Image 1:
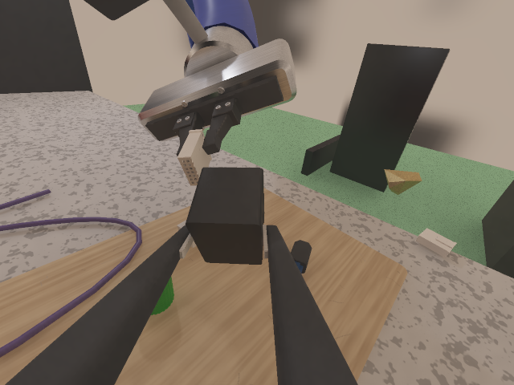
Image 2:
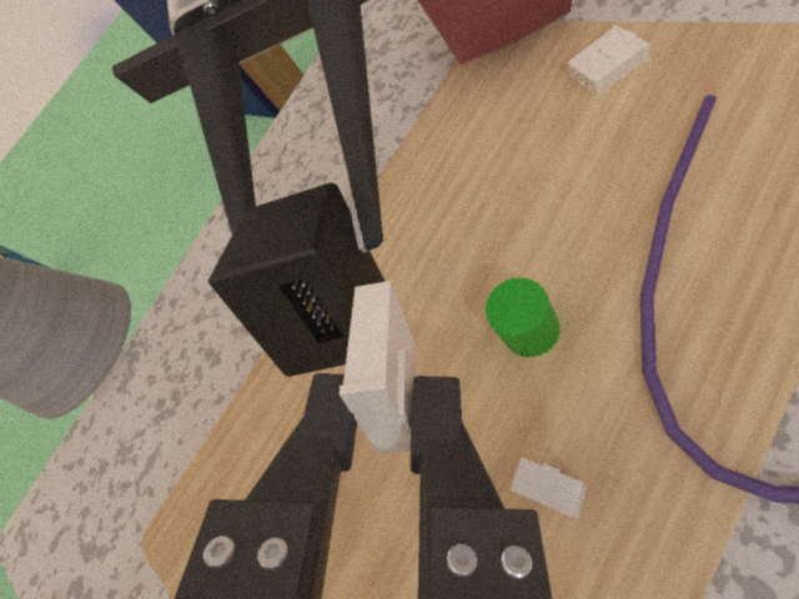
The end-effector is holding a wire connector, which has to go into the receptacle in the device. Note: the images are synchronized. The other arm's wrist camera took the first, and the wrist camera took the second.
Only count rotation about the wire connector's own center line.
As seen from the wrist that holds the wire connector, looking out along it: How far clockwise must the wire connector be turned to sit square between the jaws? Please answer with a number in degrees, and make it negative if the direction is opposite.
14
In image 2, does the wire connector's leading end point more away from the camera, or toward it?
away
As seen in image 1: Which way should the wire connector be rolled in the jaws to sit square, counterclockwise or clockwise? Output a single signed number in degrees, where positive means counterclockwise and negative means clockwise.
14
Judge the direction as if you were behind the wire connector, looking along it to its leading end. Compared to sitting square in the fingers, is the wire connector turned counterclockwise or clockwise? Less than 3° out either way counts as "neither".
counterclockwise
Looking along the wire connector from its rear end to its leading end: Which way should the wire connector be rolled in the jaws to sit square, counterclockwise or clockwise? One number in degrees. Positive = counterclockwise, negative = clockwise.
-14
